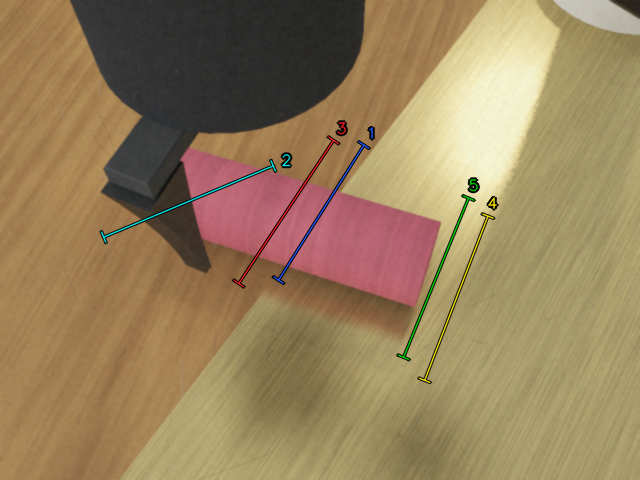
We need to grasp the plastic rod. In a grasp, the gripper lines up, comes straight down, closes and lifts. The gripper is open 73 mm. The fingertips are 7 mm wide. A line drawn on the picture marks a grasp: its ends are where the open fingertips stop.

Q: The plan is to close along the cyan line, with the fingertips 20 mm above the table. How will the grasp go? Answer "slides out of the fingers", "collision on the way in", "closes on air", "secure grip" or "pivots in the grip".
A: slides out of the fingers
